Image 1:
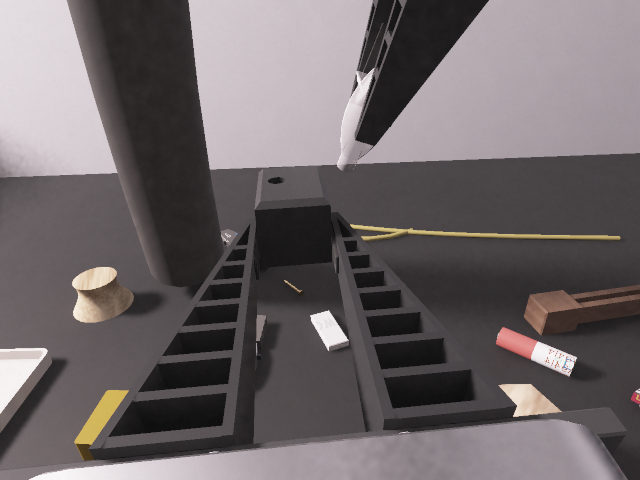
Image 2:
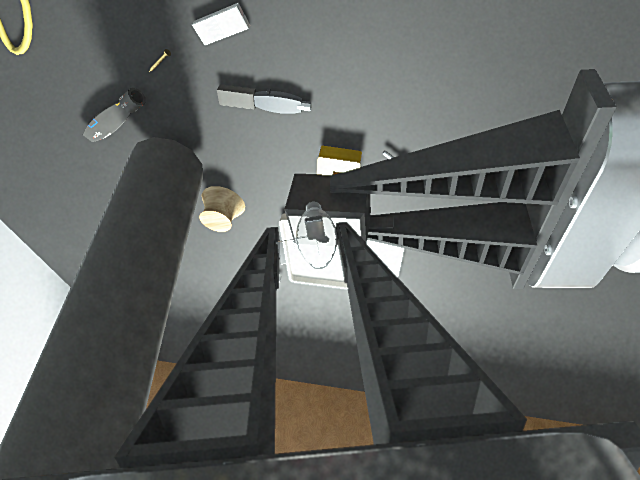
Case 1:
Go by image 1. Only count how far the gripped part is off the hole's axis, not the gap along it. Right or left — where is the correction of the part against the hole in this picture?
Left
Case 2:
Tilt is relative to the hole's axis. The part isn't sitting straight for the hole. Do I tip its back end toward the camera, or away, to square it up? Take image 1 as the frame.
Away
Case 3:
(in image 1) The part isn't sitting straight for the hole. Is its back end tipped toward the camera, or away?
Toward
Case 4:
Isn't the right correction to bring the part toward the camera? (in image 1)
Yes
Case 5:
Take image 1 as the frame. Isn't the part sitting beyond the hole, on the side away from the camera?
Yes
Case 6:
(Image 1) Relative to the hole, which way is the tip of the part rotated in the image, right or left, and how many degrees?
Left, 20 degrees
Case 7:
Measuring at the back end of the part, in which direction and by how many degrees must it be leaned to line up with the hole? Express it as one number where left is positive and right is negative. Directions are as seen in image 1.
+20°
